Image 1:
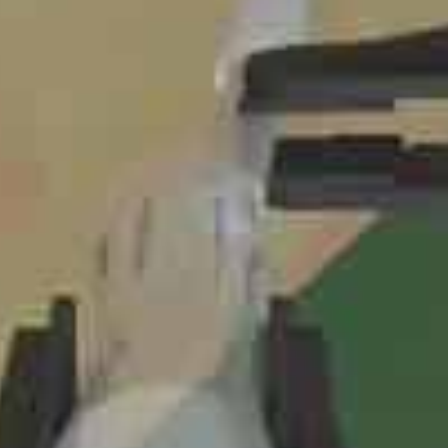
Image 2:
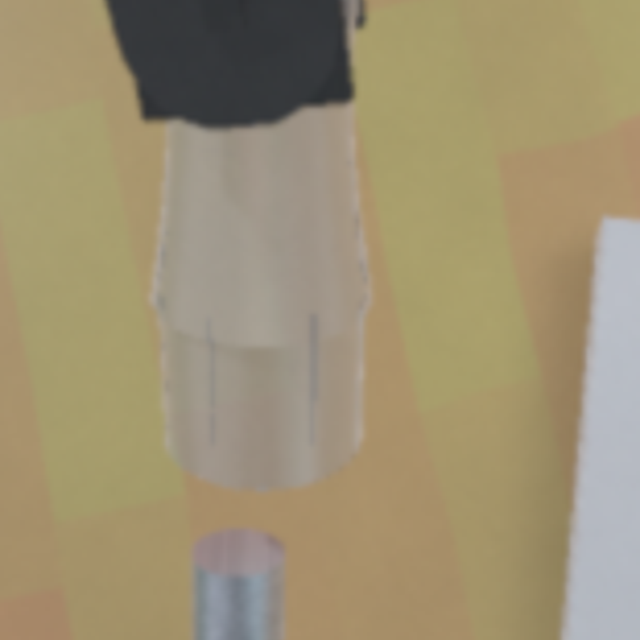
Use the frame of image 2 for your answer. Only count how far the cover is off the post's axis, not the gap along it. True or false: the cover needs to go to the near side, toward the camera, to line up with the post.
True

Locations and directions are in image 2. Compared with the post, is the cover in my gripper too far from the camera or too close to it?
It's too far from the camera.

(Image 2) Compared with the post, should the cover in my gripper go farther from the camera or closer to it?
It should go closer to the camera.

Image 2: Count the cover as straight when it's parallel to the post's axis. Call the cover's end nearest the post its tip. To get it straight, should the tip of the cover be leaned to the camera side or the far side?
Lean it 5° to the camera side.

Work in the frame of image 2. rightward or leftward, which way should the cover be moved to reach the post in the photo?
leftward
